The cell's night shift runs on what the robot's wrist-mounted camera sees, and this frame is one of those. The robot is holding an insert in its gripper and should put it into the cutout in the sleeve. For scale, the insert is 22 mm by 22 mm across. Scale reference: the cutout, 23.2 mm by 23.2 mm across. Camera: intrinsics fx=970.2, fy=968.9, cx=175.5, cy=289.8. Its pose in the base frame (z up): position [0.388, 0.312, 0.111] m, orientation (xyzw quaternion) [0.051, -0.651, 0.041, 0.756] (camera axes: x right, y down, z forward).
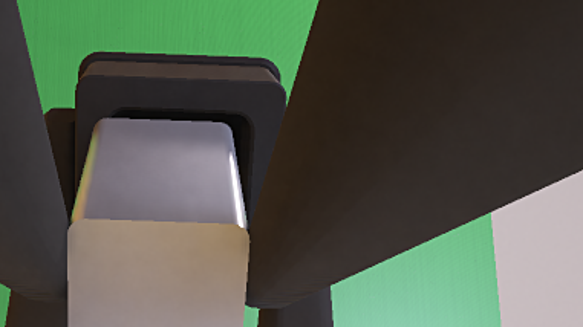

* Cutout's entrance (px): (177, 182)
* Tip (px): (161, 185)
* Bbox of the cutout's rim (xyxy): [106, 109, 252, 252]
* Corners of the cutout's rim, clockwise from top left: (108, 109), (252, 114), (243, 252), (106, 247)
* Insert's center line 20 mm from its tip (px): (159, 234)
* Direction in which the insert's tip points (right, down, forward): [0.00, -0.45, 0.89]
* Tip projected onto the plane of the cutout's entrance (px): (161, 181)
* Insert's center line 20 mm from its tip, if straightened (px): (160, 217)

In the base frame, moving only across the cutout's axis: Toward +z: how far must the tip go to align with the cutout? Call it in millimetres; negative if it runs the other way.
3

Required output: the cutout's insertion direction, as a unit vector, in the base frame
[-0.89, -0.45, 0.12]

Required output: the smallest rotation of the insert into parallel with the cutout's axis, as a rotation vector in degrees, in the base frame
[-1, 0, -7]

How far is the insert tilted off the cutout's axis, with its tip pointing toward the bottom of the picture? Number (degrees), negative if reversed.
-7

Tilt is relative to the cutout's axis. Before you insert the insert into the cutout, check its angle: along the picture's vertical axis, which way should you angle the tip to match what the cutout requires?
Down

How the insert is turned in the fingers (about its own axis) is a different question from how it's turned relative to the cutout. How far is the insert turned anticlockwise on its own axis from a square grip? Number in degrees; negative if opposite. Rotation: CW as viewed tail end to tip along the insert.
0

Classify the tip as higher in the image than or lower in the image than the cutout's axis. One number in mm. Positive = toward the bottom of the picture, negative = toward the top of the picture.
0
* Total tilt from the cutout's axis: 7°
